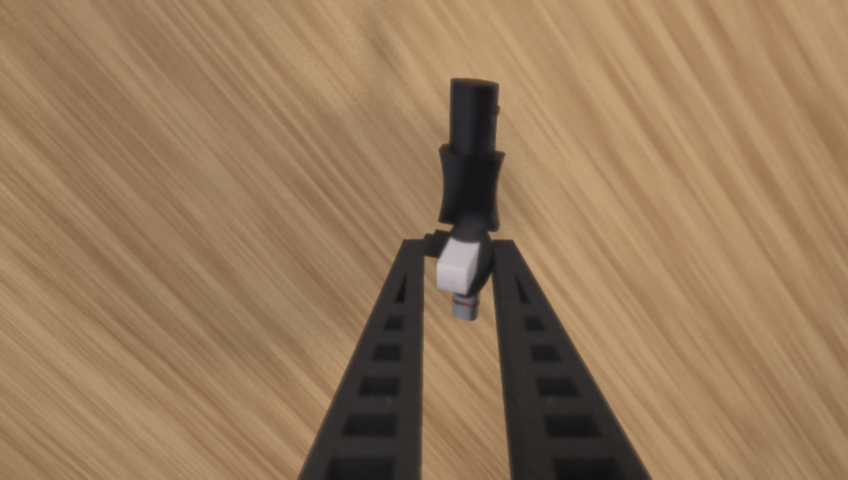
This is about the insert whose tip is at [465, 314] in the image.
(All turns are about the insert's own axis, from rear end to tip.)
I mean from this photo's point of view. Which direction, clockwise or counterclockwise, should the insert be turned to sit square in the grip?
counterclockwise
